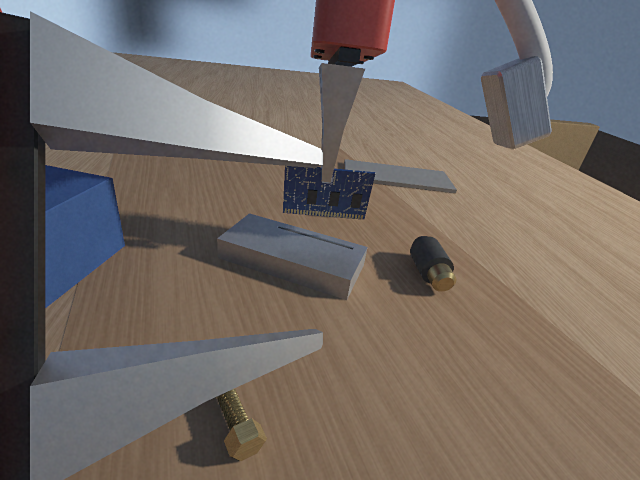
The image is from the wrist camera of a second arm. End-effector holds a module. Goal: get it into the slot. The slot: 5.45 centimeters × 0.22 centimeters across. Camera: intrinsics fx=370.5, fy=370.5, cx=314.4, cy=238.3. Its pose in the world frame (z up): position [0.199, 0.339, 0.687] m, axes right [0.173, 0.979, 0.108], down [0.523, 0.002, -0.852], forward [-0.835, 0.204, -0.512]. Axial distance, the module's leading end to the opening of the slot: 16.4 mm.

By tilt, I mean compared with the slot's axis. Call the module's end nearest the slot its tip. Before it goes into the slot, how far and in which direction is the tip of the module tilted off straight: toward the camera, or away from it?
11.7° away from the camera

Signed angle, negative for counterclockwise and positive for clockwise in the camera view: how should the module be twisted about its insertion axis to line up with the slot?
21.2°

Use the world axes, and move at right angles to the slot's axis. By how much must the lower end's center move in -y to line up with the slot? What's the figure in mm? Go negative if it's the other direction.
4.4

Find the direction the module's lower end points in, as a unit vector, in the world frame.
[-0.20, 0.05, -0.98]

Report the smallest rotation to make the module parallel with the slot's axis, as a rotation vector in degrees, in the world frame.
[-3, -11, 0]

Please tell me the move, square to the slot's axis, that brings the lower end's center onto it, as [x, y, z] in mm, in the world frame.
[0.0, -4.4, 0.0]

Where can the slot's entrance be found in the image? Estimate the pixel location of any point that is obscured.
[314, 237]

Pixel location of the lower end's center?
[323, 215]

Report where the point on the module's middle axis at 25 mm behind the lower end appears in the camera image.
[328, 184]

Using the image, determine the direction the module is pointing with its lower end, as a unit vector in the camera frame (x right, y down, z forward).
[-0.09, 0.73, 0.68]

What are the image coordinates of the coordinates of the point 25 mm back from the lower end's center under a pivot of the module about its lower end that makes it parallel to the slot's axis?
[328, 180]
